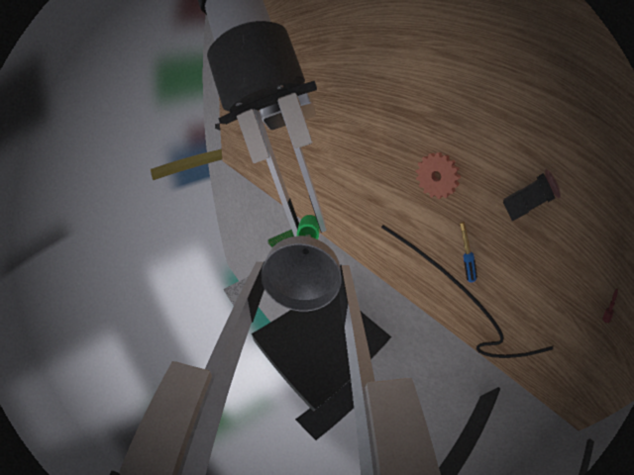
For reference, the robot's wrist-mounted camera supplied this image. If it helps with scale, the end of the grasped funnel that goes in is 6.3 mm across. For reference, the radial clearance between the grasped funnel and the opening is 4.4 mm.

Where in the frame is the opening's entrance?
[307, 234]
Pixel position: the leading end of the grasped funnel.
[308, 237]
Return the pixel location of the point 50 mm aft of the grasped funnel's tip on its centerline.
[302, 269]
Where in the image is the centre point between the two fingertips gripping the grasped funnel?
[302, 274]
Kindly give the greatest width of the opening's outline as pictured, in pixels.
18 px
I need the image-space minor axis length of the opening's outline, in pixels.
17 px
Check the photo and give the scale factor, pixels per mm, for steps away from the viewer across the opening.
1.1
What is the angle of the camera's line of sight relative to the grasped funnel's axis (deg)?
22°
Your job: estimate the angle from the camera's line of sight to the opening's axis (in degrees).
22°
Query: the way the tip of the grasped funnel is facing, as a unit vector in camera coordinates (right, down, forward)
[0.03, -0.38, 0.93]
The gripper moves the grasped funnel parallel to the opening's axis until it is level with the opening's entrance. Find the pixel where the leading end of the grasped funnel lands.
[308, 232]
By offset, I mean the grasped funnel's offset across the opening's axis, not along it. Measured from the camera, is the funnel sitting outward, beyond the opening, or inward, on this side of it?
Inward
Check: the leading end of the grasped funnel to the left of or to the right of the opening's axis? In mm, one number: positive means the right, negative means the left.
0.6
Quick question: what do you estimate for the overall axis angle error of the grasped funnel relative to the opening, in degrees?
0°
